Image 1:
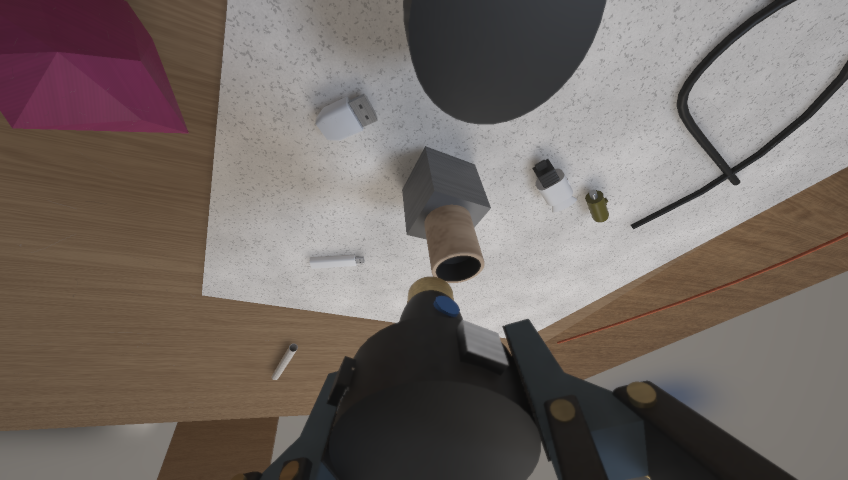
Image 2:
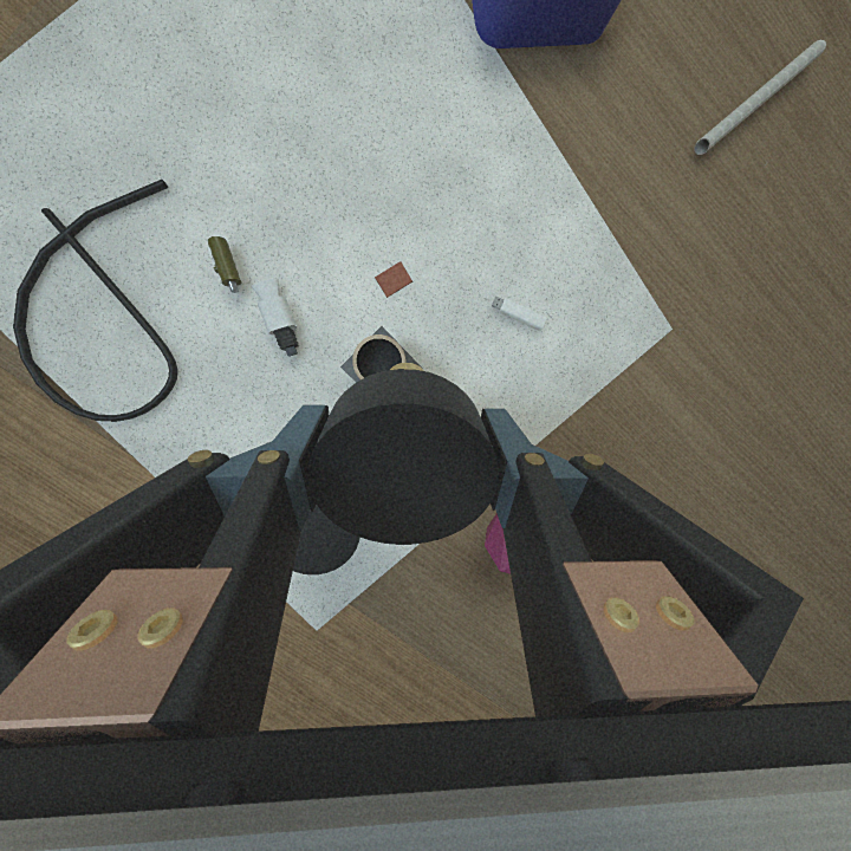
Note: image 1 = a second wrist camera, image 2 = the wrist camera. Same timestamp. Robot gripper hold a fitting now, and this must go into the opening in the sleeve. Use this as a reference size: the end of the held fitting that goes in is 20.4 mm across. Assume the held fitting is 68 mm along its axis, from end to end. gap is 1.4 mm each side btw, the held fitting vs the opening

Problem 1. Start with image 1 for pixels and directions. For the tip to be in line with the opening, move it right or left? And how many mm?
right, 15.3 mm
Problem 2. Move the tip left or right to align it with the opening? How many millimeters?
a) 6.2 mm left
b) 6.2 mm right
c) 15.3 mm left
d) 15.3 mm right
d
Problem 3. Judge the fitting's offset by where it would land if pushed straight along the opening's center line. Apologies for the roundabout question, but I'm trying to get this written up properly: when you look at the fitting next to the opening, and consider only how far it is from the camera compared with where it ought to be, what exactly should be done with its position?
Move it farther from the camera
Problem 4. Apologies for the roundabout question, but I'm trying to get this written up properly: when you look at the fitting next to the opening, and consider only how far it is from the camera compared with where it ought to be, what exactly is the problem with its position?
It's too close to the camera
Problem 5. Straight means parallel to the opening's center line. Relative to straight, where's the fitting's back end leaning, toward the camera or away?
It's leaning toward the camera.
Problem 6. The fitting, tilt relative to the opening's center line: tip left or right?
right
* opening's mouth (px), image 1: [458, 269]
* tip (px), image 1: [430, 294]
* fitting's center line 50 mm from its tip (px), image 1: [432, 391]
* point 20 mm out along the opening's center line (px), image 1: [466, 304]
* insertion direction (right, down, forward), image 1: [-0.11, -0.76, 0.64]
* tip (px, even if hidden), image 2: [406, 382]
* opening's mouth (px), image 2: [379, 361]
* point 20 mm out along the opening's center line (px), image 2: [377, 356]
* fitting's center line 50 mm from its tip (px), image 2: [405, 446]
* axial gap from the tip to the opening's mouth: 16.4 mm
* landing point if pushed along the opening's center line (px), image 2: [405, 383]
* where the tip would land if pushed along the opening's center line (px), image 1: [426, 265]
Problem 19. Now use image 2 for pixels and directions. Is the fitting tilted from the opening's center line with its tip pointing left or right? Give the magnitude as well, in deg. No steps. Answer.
right, 3°
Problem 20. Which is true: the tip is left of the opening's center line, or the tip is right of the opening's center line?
right
